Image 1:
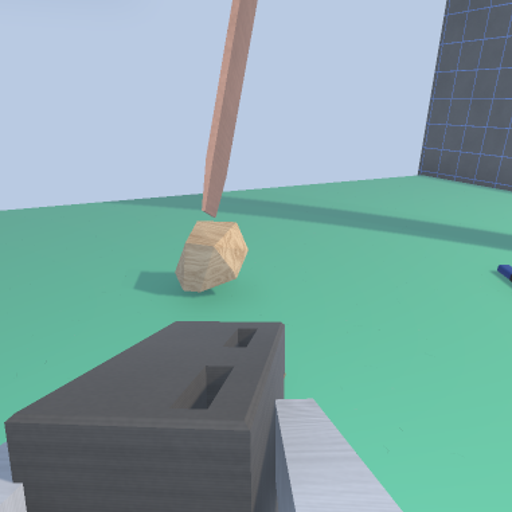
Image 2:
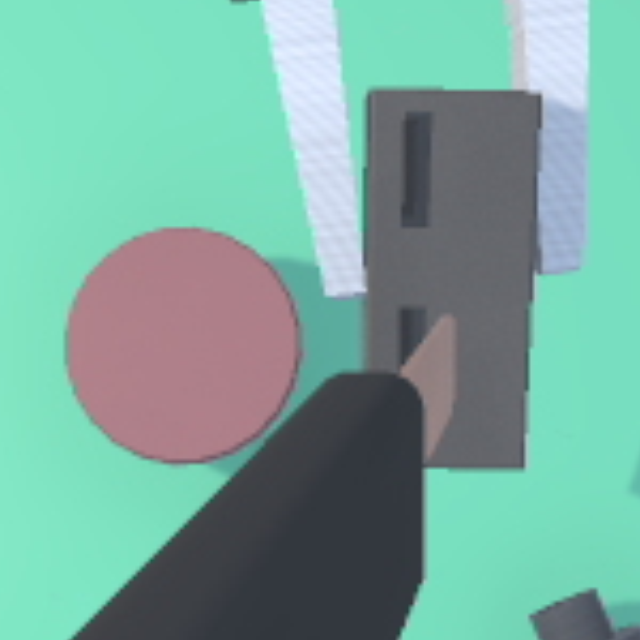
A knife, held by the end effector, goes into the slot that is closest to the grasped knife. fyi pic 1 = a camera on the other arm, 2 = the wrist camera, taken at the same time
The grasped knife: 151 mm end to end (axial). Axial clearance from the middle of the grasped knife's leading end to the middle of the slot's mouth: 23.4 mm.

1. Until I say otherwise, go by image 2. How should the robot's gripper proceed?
Swing the knife's tail end 12 deg to the right and 3 deg toward the top of the picture, pivoting on its tip. Shift the knife 5 mm to the left and 4 mm toward the bottom of the picture. Then slide it straight in.
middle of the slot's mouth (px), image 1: [241, 336]
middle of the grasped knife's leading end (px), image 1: [209, 214]
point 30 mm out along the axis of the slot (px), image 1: [238, 178]
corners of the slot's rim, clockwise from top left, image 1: [237, 328], [257, 328], [246, 347], [221, 346]
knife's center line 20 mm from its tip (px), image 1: [229, 96]
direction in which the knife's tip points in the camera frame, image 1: [-0.20, 0.96, 0.17]
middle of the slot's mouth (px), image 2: [411, 360]
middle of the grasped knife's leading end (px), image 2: [453, 355]
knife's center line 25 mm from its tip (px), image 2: [430, 391]
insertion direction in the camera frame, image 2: [-0.04, -0.25, 0.97]
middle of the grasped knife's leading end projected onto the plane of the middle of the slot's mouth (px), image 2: [441, 334]
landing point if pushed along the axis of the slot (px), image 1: [213, 341]
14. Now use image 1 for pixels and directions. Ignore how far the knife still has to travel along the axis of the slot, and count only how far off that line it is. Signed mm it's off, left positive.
6 mm
